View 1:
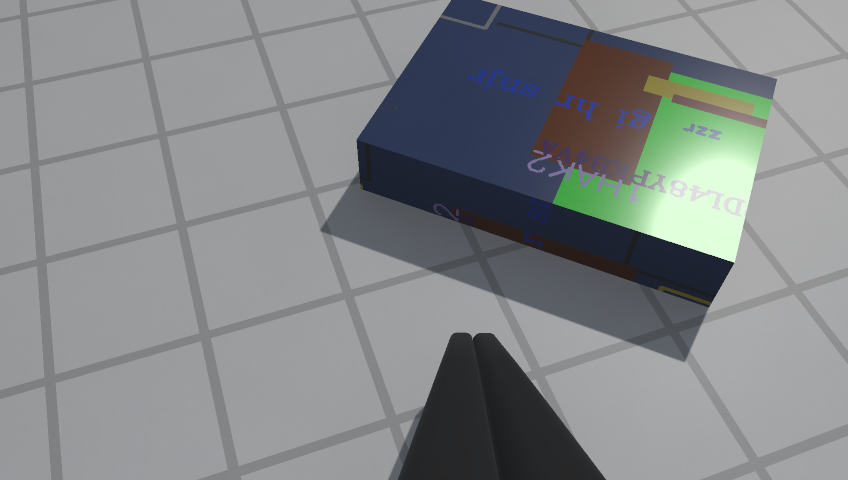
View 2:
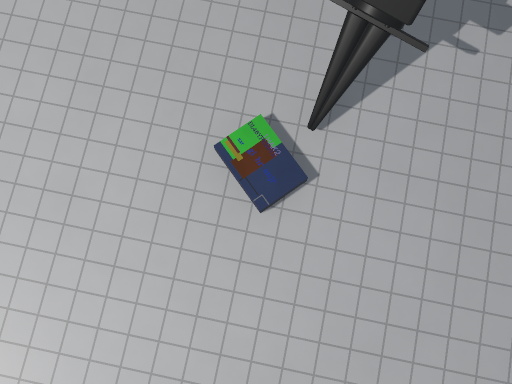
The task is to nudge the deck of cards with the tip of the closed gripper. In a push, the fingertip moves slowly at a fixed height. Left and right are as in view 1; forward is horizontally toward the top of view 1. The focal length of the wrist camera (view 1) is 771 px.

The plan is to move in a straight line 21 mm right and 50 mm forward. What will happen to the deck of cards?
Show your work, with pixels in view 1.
The push goes from [472, 349] to [554, 160].
In view 1, it goes mostly up.
The center of mass is at [569, 133].
The push's line passes through the center of mass.
Pushing up, through the center of mass, slides it with almost no turn.
Answer: It slides along with almost no turn.
